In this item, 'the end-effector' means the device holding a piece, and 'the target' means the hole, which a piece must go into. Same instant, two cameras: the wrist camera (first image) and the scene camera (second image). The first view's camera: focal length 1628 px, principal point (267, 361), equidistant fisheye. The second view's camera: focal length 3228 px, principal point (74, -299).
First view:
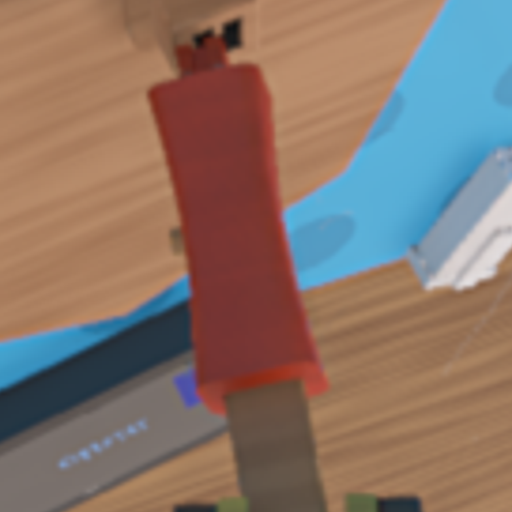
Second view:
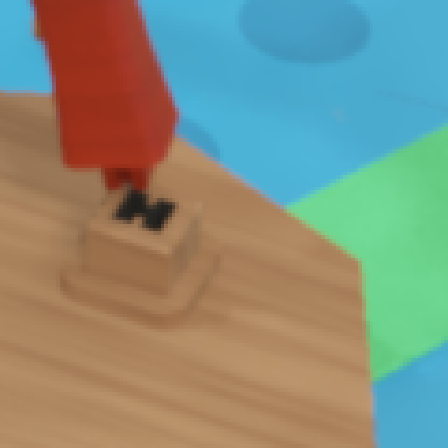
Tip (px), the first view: (202, 51)
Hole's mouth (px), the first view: (218, 41)
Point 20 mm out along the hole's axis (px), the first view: (317, 216)
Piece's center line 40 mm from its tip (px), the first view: (281, 489)
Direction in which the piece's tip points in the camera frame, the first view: [-0.17, -0.93, 0.33]
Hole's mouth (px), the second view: (145, 210)
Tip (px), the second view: (132, 177)
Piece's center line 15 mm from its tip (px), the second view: (97, 45)
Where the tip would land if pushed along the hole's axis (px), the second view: (131, 191)
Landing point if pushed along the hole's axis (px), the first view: (194, 37)
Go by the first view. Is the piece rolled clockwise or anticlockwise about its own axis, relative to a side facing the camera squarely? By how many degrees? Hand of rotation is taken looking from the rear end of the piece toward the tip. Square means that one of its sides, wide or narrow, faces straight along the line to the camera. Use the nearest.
Hard to tell from this view: probably between 8.0° clockwise and 28.0° anticlockwise. I'd look again from closer, or from another side.
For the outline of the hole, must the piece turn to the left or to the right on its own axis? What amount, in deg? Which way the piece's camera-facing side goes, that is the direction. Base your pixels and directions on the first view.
Can't tell exactly from this view: somewhere between 16.0° left and 15.0° right. I'd look again from closer, or from another side.
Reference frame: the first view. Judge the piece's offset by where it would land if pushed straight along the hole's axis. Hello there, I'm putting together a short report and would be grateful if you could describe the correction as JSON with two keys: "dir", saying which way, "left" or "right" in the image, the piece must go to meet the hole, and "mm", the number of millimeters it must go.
{"dir": "right", "mm": 1.7}
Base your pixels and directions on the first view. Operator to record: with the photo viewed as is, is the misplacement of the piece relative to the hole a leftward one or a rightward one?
Leftward
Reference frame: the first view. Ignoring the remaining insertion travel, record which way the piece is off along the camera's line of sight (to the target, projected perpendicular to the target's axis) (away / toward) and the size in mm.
Toward, 2.4 mm
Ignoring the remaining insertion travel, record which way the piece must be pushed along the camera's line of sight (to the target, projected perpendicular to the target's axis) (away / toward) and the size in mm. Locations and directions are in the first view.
Away, 2.4 mm
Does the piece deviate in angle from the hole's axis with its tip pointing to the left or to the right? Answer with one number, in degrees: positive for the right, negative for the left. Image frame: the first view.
+16.0
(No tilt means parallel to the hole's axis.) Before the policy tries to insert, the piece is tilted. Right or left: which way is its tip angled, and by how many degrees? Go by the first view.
Right, 16.0 degrees
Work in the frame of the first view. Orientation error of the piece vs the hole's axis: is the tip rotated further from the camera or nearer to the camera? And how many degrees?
Nearer, 0.8°
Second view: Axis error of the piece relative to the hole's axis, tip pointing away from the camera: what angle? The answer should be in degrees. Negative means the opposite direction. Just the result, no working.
-1.0
